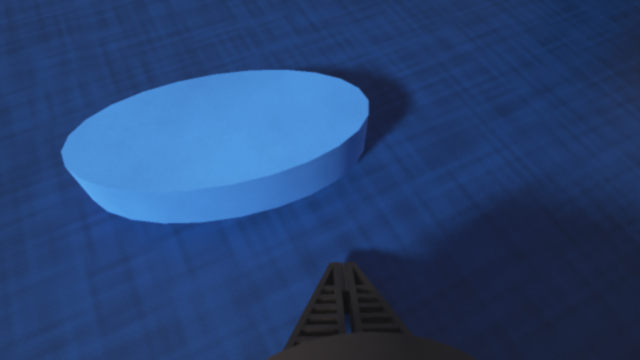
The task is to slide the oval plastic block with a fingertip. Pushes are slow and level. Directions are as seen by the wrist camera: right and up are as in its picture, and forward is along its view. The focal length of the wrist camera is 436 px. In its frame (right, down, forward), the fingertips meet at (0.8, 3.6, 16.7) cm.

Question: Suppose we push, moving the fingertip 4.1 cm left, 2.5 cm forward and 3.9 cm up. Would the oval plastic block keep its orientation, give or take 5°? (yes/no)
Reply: yes

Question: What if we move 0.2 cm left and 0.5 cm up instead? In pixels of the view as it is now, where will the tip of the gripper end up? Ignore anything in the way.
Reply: (337, 260)
